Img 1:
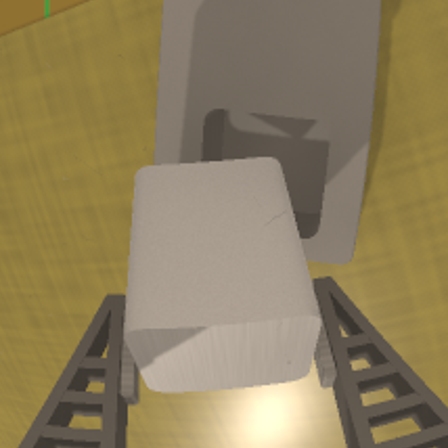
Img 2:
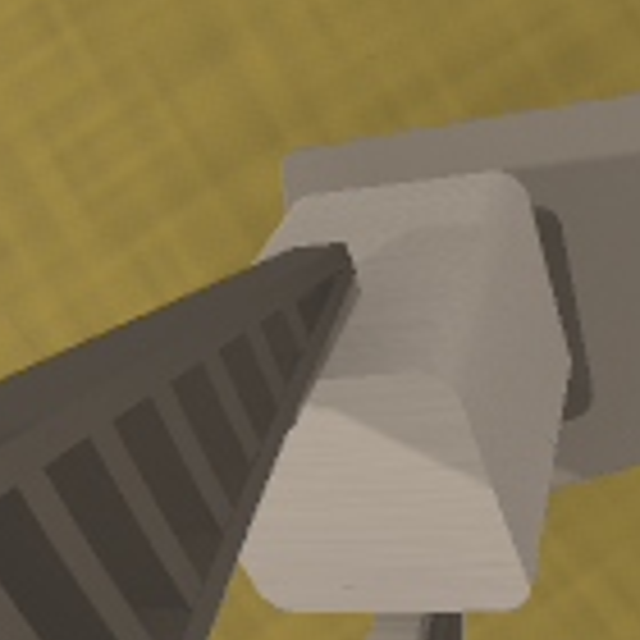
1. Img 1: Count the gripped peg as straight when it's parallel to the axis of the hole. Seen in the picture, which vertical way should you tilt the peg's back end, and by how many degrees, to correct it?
Up, 26.0°
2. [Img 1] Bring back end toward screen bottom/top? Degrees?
Toward screen top, 26.0°
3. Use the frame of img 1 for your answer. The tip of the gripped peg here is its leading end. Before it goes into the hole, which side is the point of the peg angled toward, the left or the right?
It's angled toward the left.
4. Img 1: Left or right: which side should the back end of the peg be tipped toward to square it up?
Left
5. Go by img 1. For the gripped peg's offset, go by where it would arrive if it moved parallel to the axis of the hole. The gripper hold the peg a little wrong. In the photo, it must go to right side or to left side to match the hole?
Right side
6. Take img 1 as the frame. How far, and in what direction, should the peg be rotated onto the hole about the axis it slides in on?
3.1 degrees clockwise
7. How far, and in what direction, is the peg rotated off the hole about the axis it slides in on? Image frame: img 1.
3.1 degrees counterclockwise
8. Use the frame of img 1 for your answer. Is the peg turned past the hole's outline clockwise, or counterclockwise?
counterclockwise
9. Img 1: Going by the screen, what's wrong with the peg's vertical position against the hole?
It's low
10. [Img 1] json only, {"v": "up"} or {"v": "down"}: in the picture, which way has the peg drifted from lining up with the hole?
{"v": "down"}
